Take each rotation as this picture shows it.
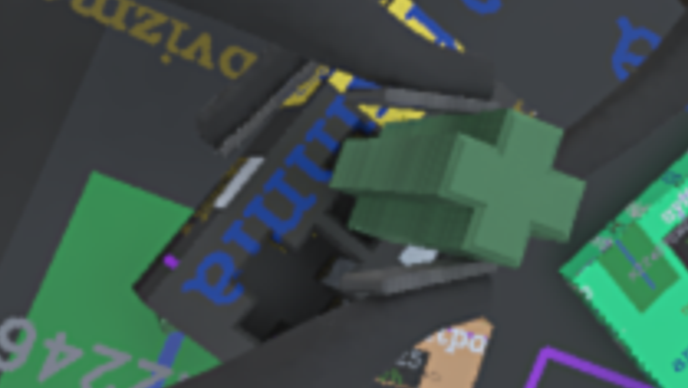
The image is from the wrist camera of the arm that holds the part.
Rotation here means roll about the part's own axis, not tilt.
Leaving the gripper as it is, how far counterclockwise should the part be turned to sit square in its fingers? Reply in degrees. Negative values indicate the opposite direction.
19.0
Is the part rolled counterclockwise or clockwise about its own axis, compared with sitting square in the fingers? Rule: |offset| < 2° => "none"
clockwise
